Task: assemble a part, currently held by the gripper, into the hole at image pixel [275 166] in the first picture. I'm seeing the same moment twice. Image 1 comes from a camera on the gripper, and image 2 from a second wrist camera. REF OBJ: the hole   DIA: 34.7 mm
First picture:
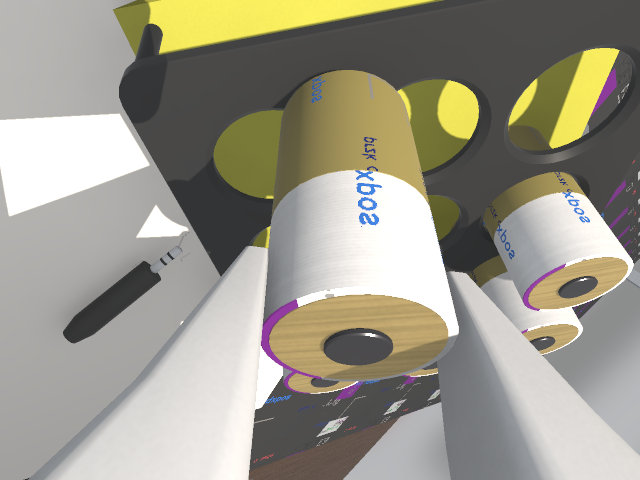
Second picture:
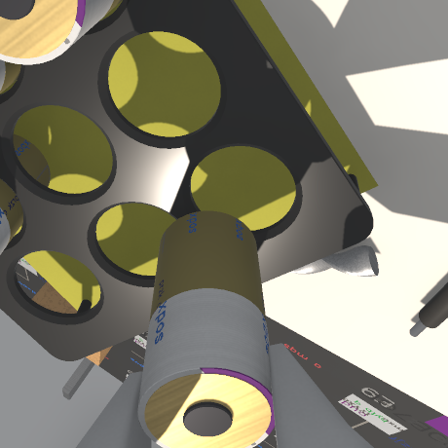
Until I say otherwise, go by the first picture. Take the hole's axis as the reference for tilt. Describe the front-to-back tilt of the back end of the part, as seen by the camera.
Leaning toward the camera
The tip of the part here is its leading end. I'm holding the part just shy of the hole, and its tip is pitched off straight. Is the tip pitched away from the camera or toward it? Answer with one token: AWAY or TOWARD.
AWAY
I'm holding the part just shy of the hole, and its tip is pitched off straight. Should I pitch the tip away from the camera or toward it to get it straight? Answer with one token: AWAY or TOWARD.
TOWARD
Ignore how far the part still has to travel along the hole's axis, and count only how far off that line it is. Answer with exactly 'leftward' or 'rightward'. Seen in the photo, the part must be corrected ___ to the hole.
leftward
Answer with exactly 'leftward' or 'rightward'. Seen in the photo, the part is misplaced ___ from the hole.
rightward
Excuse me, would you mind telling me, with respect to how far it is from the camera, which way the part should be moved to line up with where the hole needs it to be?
Farther from the camera
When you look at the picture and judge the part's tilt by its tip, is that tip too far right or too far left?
The tip is too far right.
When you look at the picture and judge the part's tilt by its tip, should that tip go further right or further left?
The tip should go further left.
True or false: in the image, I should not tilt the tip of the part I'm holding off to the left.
False
